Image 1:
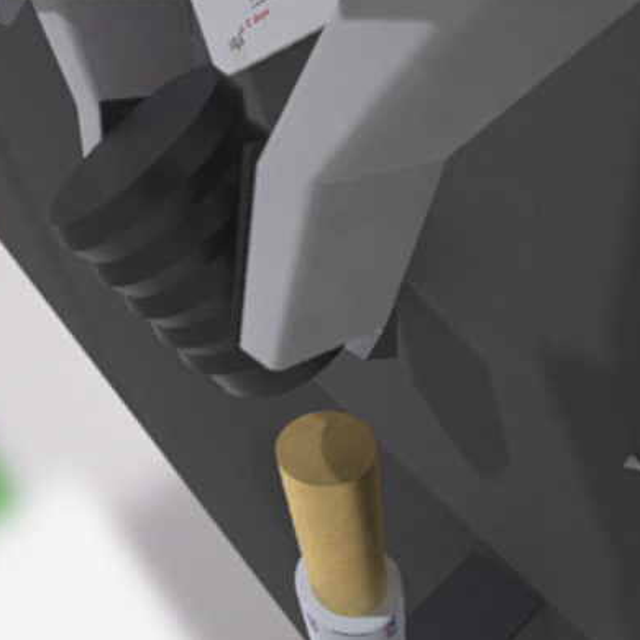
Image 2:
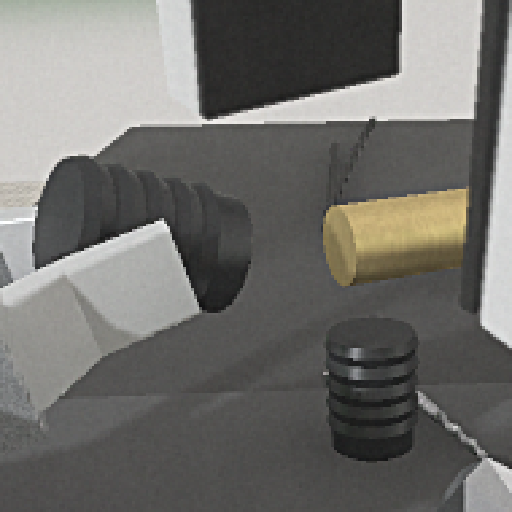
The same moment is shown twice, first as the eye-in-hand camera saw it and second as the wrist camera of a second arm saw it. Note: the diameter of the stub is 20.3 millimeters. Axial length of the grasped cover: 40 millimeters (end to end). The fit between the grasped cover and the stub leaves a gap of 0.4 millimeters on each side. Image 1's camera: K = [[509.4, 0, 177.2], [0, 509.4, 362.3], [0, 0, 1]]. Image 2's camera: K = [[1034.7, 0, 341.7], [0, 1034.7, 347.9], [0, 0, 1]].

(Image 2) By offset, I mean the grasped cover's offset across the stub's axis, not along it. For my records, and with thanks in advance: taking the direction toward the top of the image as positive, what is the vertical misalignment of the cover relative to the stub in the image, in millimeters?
+2.3 mm

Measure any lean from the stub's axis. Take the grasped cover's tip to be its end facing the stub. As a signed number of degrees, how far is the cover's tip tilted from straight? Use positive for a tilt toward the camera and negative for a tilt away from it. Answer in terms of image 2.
-14°

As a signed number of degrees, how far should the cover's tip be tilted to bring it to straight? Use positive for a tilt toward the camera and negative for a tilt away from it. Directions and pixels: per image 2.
+14°

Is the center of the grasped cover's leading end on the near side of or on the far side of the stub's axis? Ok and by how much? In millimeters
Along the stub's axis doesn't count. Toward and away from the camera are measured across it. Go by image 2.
near side, 3.3 mm
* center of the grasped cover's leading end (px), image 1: (280, 331)
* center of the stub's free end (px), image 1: (324, 446)
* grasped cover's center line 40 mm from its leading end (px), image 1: (129, 145)
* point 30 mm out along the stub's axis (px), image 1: (305, 333)
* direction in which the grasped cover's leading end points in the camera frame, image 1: [0.61, 0.57, 0.55]
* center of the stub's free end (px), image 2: (339, 246)
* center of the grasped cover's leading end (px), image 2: (222, 254)
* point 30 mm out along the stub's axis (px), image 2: (224, 263)
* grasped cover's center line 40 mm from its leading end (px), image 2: (58, 223)
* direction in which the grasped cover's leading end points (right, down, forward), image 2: [0.80, 0.11, 0.59]
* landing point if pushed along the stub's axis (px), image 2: (343, 236)
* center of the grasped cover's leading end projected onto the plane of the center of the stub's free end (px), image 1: (304, 448)

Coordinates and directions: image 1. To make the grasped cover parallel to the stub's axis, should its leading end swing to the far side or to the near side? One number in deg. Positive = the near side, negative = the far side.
6
